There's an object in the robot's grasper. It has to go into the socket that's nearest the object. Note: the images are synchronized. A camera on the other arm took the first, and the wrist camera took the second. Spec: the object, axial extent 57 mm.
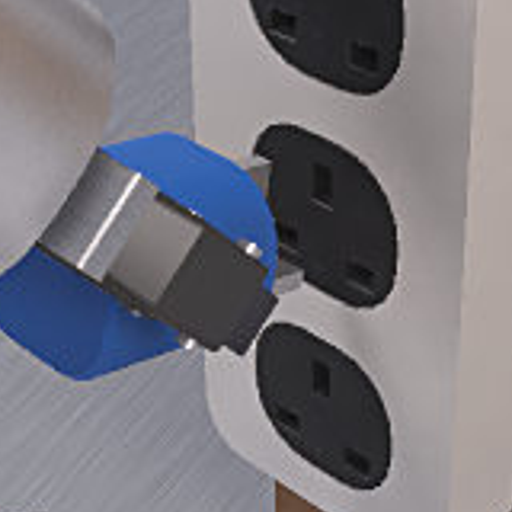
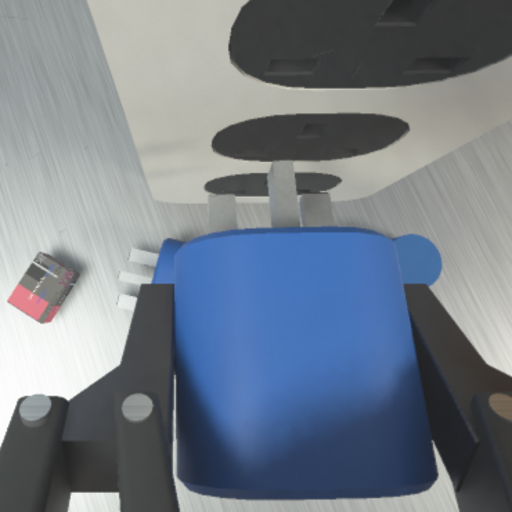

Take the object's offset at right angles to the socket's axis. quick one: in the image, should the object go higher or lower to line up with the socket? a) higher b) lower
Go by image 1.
b
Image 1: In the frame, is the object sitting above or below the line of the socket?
Above
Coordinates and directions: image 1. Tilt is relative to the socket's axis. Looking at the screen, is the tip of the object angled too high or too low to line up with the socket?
Too low
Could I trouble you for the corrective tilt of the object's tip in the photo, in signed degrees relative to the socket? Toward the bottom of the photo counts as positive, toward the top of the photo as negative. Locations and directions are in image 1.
-7°
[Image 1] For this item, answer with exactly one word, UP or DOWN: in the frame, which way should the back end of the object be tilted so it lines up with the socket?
DOWN
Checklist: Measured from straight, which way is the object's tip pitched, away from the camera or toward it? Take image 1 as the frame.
The tip is pitched 6° away from the camera.
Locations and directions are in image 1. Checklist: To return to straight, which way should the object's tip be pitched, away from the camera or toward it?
The tip should be pitched 6° toward the camera.
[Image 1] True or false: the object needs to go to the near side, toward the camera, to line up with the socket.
True
